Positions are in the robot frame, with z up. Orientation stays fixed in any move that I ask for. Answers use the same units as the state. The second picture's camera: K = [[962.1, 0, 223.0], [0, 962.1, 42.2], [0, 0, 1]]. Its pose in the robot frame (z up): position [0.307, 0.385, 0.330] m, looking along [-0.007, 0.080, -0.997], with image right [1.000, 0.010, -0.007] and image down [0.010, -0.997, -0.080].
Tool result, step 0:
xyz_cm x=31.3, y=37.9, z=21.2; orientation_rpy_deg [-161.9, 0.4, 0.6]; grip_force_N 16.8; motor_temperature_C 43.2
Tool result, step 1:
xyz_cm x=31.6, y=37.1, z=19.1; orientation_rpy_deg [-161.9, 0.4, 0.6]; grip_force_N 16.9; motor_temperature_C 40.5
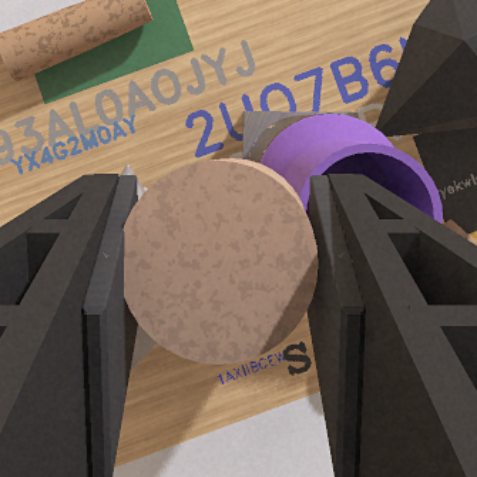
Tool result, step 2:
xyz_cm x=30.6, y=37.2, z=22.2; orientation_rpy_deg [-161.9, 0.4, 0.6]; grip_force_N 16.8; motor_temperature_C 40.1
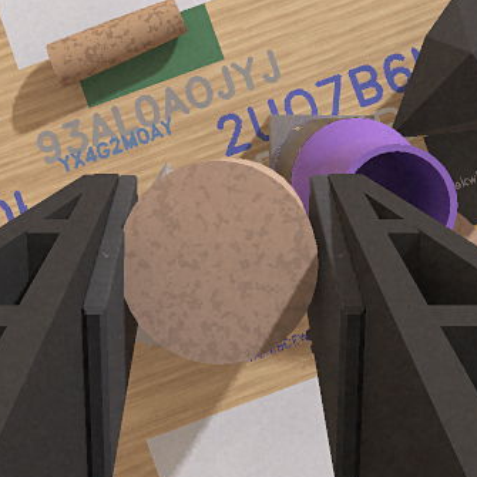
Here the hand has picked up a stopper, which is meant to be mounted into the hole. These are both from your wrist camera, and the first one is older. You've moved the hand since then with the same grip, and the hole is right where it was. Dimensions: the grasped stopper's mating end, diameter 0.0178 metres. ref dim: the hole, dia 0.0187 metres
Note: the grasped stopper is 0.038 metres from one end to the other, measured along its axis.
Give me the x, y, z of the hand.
x=30.6, y=37.2, z=22.2
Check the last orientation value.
[-161.9, 0.4, 0.6]
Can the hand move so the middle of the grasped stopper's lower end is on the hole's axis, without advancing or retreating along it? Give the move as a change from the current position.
x=2.8, y=-0.1, z=0.0
